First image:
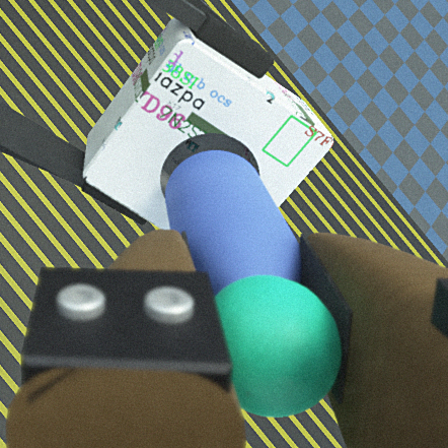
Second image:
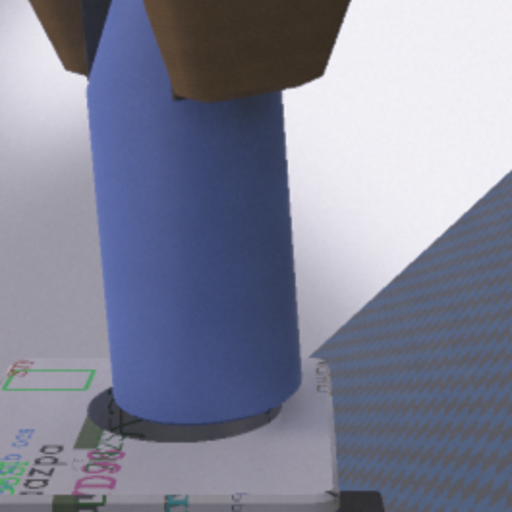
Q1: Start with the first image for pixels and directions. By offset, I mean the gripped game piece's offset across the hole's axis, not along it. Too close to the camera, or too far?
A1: Too far.

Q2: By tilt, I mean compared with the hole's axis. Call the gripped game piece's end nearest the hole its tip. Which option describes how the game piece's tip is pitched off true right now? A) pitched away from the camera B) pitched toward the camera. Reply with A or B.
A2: A

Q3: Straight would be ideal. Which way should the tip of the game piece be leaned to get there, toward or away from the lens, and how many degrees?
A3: Toward the lens, 4.2°
